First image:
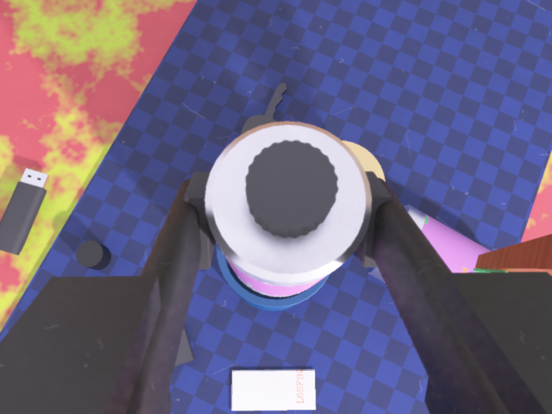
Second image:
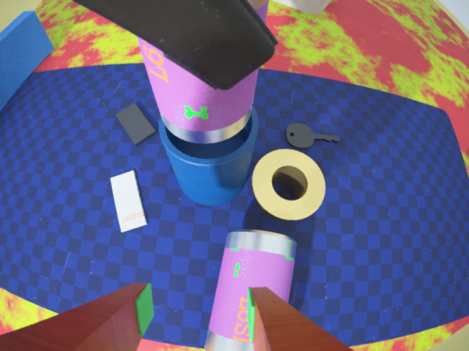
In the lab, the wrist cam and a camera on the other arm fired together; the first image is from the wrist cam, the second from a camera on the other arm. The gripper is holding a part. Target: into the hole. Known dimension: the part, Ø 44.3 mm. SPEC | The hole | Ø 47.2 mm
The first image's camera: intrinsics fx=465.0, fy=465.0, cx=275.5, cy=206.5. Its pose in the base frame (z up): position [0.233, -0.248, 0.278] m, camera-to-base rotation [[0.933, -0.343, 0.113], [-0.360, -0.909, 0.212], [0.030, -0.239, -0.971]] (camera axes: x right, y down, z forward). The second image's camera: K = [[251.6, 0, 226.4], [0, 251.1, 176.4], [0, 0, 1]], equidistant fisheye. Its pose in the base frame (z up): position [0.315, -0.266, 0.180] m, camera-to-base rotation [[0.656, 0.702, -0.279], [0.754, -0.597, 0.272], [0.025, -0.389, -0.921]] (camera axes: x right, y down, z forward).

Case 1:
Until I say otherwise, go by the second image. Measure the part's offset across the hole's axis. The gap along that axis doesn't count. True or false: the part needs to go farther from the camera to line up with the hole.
True
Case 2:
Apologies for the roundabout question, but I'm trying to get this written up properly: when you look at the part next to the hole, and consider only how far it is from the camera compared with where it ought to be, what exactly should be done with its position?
Move it farther from the camera
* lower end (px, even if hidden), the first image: (279, 244)
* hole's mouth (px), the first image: (276, 246)
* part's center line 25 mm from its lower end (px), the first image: (281, 233)
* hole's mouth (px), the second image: (208, 120)
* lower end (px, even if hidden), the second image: (206, 107)
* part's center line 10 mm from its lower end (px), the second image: (205, 93)
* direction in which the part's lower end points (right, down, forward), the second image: [-0.02, 0.39, 0.92]
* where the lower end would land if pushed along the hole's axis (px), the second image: (207, 121)
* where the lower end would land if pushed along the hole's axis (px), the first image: (278, 248)
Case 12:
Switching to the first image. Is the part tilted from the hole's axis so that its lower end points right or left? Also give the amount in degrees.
0°
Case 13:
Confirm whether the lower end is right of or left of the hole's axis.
right
